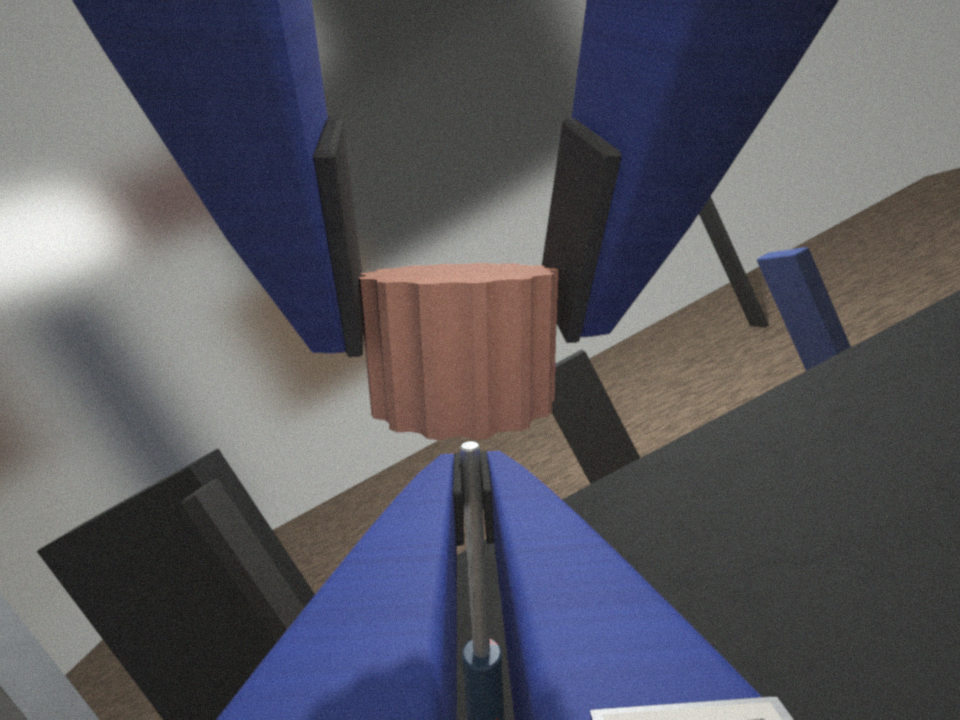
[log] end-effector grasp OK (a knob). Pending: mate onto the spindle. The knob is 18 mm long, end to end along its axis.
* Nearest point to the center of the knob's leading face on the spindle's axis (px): (463, 333)
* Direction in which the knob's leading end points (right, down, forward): [0.02, 0.96, 0.29]
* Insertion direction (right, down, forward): [0.05, 0.97, 0.25]
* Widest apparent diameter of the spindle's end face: 15 px
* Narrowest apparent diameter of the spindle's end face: 6 px
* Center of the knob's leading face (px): (462, 400)
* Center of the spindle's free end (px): (469, 445)

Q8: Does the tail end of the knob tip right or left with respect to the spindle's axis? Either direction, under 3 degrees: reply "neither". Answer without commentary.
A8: neither

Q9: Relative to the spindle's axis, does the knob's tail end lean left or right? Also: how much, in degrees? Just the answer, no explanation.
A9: Right, 1.5 degrees
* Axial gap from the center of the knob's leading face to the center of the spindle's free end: 30.7 mm

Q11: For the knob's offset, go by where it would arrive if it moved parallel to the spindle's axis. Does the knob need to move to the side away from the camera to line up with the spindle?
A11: Yes

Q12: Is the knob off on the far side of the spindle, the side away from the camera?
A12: No

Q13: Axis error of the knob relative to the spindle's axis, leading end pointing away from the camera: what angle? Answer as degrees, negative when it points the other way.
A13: 2.5
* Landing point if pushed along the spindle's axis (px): (473, 579)
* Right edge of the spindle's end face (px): (477, 444)
